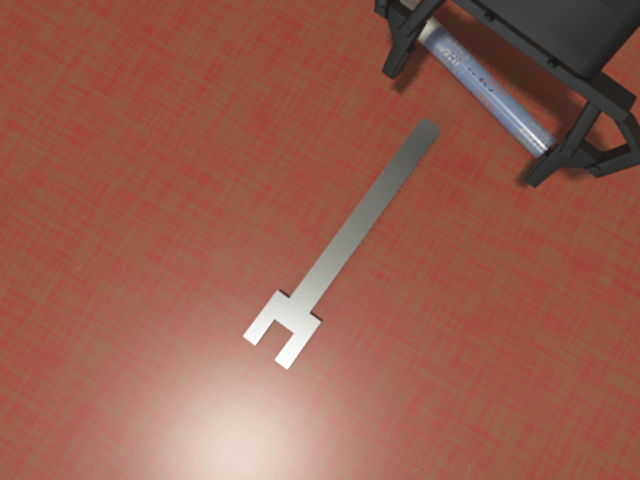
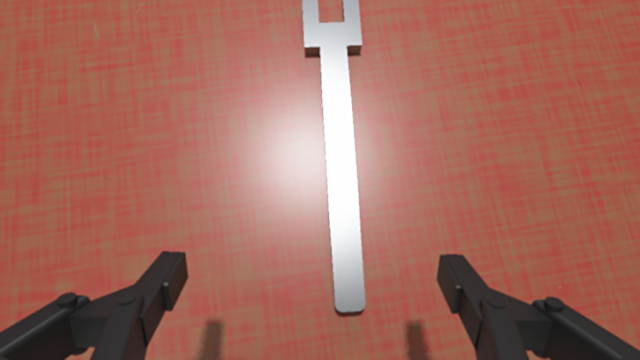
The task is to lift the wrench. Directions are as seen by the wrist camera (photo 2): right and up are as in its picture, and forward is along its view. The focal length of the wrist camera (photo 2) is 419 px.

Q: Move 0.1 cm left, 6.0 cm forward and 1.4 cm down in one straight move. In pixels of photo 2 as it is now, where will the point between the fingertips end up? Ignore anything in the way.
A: [313, 270]

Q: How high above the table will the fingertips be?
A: 1.1 cm

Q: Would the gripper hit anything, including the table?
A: No.
